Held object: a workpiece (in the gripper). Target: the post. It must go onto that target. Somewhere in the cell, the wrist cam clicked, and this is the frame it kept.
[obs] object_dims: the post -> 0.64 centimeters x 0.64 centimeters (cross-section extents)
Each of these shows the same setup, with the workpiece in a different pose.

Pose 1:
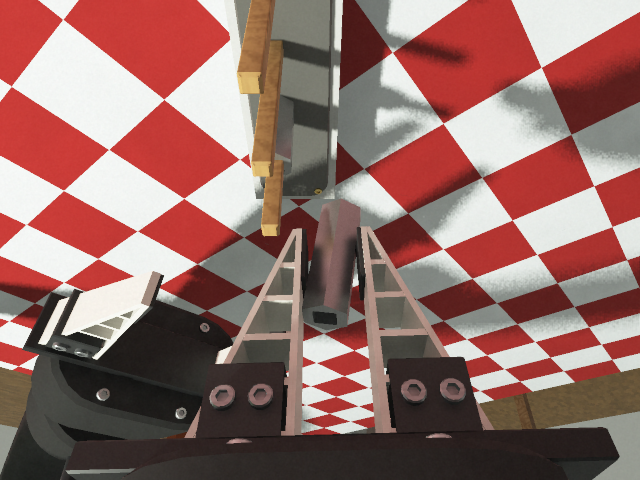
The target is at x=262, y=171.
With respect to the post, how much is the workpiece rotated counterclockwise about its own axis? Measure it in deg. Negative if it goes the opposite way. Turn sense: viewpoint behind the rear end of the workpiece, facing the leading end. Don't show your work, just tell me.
4
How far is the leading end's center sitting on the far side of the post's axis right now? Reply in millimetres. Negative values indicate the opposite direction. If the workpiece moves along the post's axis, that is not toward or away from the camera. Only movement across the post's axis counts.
14.9
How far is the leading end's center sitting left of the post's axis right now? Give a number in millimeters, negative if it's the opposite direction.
-25.9
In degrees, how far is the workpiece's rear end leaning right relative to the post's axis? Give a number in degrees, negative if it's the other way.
-9
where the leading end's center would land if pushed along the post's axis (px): x=341, y=206
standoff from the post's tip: 2.9 mm

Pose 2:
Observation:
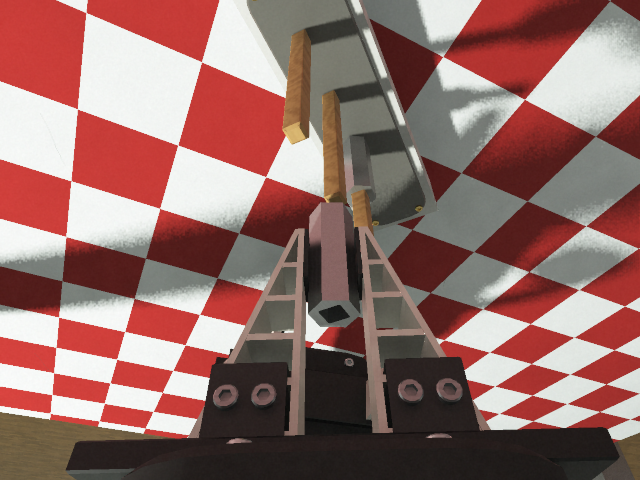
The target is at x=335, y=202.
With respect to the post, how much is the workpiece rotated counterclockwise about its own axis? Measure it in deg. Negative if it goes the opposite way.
3
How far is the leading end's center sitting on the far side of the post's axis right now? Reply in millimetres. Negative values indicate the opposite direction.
0.1
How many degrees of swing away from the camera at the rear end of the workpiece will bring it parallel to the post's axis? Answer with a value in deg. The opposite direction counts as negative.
0
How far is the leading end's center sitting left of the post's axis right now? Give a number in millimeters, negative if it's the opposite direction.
1.8
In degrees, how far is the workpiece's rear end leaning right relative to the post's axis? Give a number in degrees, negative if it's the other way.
0
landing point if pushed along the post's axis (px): x=330, y=202
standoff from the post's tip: 6.9 mm

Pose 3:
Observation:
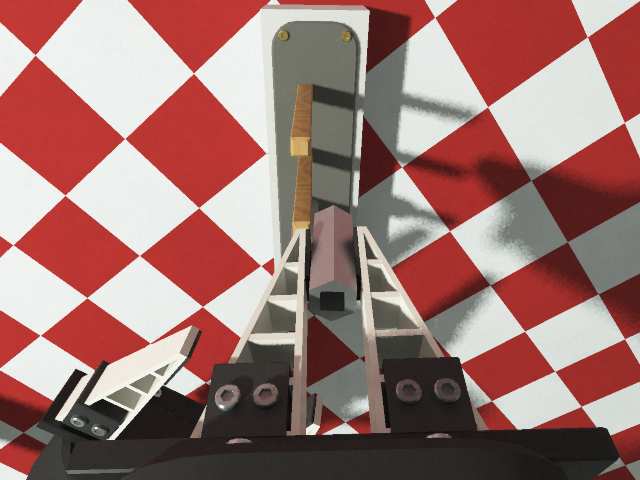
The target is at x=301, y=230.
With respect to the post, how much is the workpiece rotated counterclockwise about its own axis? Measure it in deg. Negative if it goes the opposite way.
-2
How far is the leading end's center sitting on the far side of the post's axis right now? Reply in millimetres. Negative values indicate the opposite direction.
-3.2
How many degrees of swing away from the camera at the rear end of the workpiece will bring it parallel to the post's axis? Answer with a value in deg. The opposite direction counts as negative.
-2
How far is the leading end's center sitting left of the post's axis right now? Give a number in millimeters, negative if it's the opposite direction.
-10.6
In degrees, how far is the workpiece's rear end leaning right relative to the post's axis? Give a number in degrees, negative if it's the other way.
-2
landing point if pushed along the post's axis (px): x=332, y=222
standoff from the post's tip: 0.5 mm

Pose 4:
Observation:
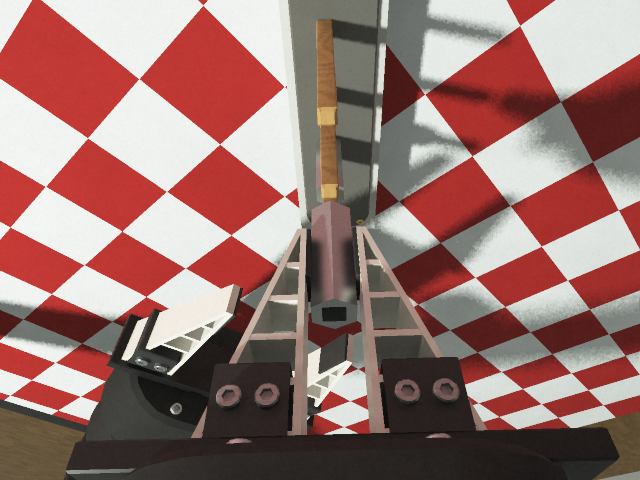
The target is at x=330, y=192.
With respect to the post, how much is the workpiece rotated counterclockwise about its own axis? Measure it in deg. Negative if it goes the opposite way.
0
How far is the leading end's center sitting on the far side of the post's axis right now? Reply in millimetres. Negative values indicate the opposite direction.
0.0
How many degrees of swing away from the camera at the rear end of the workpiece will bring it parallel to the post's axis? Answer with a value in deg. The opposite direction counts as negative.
0
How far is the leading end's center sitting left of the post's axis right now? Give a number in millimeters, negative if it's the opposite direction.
0.0
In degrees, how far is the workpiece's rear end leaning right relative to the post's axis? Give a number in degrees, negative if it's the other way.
0
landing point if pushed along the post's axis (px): x=330, y=192
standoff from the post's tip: 12.3 mm

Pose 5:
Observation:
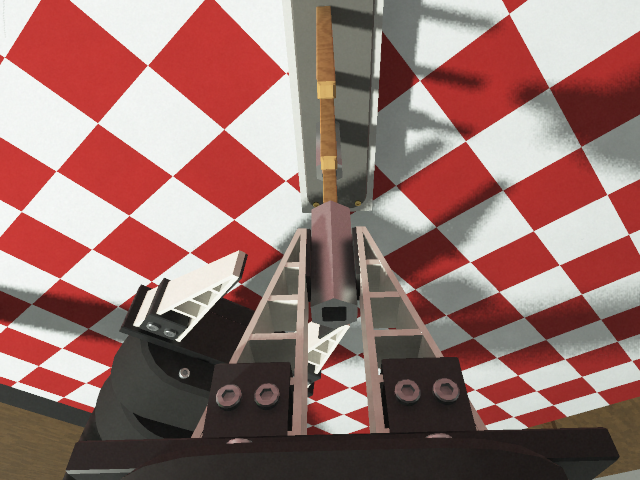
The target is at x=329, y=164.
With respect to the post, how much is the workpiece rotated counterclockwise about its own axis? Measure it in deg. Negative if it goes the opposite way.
0
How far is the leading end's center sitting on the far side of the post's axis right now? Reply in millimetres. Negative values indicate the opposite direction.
0.0
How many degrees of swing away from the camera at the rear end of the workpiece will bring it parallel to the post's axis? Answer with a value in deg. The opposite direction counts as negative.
0
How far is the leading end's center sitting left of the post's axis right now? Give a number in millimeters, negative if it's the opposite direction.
0.0
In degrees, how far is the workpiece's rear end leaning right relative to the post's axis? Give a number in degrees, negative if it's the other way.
0
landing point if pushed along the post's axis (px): x=329, y=164
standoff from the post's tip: 29.4 mm
